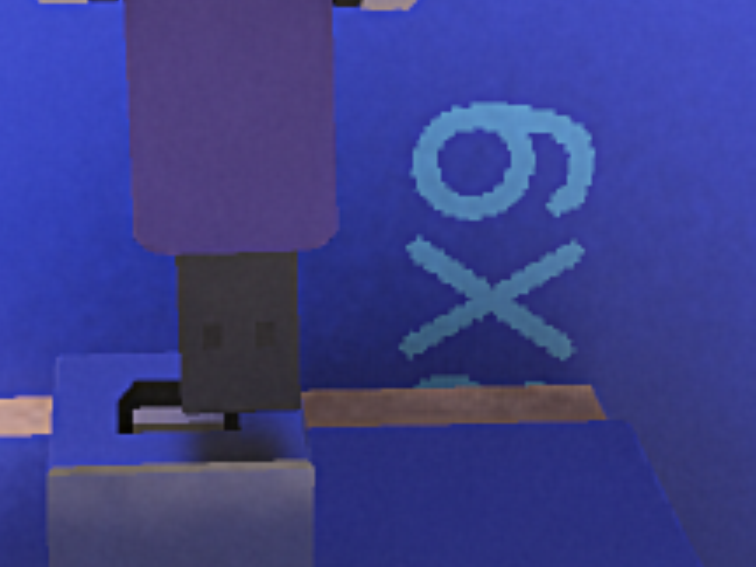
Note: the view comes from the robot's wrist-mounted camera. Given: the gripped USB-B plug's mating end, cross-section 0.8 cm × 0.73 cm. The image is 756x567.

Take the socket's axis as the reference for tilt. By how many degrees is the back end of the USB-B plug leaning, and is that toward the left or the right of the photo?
2°, toward the left.
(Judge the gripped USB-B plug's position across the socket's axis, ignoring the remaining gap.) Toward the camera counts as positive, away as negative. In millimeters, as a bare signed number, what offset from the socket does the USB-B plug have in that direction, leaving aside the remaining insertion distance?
2
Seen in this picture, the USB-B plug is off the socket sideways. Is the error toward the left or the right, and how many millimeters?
Toward the right, 4 mm
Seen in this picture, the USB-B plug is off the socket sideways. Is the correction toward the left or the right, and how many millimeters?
Toward the left, 4 mm
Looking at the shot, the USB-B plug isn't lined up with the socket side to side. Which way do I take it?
Left
